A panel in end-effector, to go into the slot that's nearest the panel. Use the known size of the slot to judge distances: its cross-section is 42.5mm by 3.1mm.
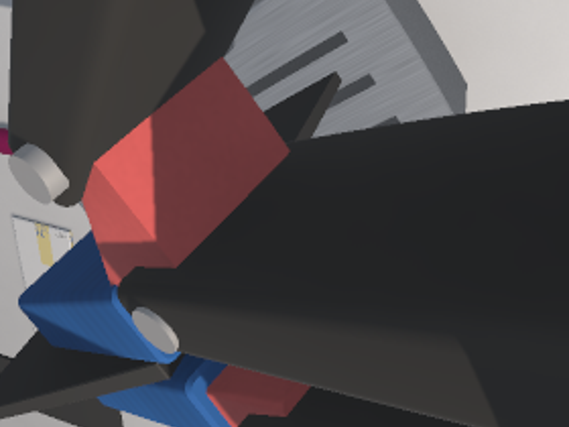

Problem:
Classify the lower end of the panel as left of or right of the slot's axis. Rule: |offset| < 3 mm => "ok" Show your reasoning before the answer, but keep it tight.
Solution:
Tip at (260, 119), slot at (276, 76)
Gap along the axis ≈ 26.5 mm
Pushed straight in, it lands at (291, 77)
Its miss has a component of 14.8 px right
Scale that way ≈ 3.97 px/mm
Offset = 14.8 / 3.97 = 3.7 mm
So: right
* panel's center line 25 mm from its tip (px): (220, 172)
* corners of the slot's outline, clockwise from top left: (212, 107), (341, 30), (348, 41), (219, 117)
